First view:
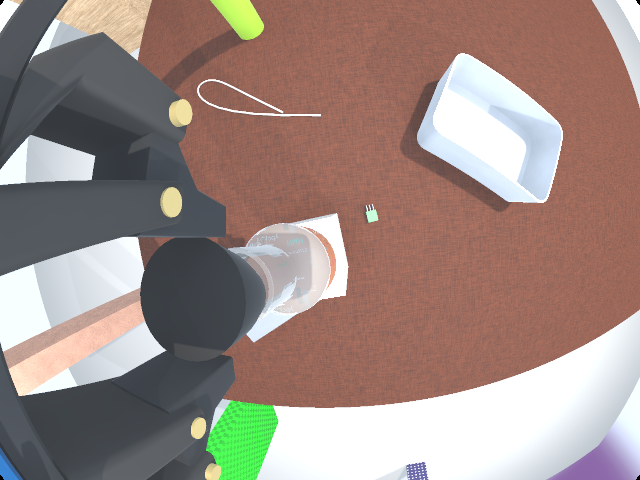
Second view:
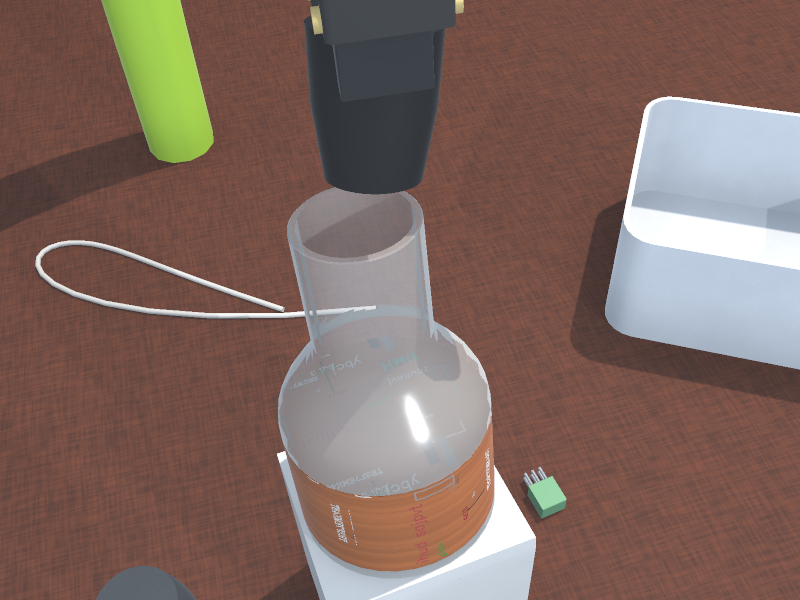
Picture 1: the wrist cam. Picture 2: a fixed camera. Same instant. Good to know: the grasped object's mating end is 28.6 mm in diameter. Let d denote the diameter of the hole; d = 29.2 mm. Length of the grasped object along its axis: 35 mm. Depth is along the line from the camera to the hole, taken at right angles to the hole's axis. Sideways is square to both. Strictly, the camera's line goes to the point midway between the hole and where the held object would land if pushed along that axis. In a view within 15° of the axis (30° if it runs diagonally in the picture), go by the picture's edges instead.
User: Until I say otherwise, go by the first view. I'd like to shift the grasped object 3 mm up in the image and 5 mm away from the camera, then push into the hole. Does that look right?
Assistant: No. Swing the grasped object's tail end 6° down in the image and 12° away from the camera, pivoting on its leading end. Then make that move, and guide it straight in.

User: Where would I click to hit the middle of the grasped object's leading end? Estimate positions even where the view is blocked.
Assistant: (235, 294)

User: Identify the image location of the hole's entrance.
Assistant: (236, 287)

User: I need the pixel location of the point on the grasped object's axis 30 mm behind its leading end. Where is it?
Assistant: (195, 298)

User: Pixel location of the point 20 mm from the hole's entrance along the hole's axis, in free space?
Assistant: (209, 297)

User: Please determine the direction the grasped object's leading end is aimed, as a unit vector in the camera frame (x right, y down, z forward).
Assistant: [0.01, 0.18, 0.98]

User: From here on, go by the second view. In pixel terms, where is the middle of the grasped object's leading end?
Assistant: (373, 175)

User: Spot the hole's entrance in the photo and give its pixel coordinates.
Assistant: (354, 220)

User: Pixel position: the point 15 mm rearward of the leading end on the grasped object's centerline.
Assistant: (374, 112)

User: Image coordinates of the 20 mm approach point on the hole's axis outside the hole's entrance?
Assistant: (343, 148)

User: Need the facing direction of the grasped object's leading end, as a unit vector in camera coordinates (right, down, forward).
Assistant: [-0.03, 0.87, 0.49]

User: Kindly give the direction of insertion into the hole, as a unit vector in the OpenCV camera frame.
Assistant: [0.10, 0.75, 0.65]

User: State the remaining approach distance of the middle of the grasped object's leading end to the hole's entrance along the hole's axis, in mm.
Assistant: 12 mm

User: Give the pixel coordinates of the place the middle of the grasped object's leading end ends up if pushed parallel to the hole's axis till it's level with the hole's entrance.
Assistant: (379, 216)

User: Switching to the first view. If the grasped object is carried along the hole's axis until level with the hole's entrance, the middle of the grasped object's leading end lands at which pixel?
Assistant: (249, 289)
